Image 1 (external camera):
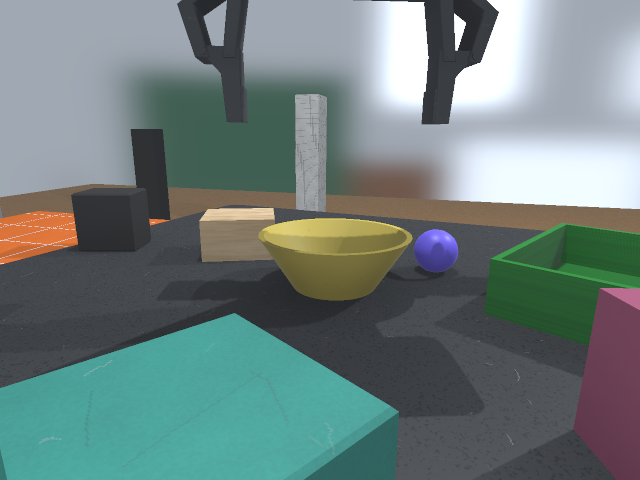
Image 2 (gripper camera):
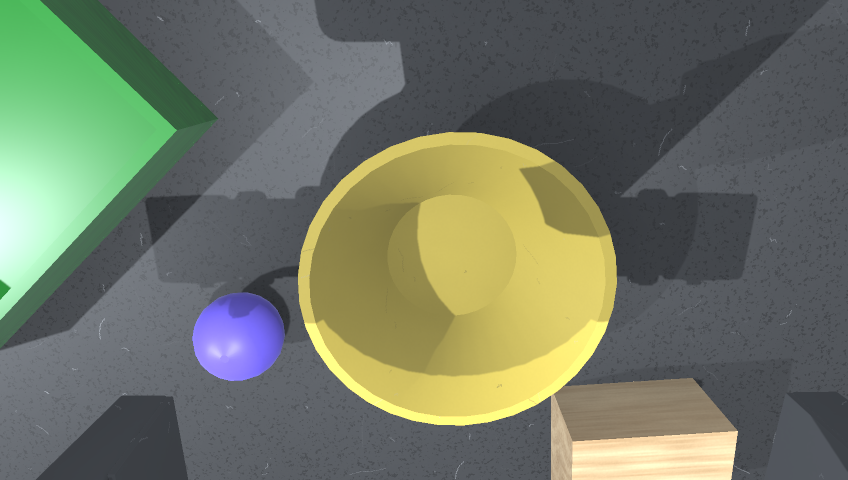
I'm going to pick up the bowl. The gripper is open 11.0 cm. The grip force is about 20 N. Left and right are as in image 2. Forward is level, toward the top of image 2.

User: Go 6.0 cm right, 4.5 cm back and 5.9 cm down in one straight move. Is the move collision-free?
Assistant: Yes
